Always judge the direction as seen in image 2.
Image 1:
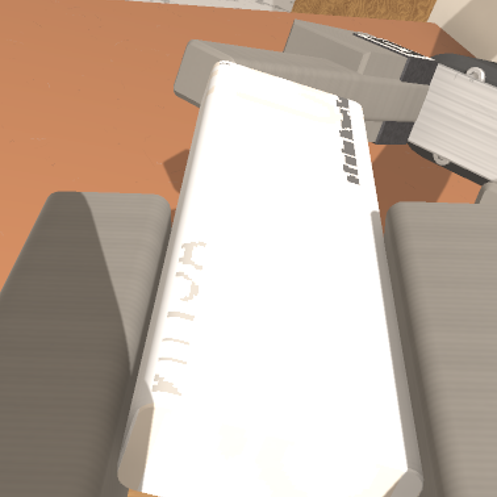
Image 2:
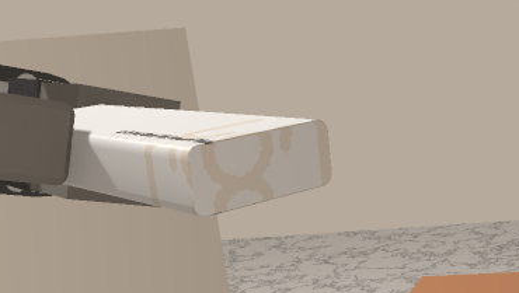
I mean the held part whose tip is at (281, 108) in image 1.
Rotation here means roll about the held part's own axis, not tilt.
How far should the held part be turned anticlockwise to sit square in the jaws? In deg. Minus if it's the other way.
-17

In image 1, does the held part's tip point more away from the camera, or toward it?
Away

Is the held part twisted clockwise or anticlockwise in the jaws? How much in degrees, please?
Anticlockwise, 17°
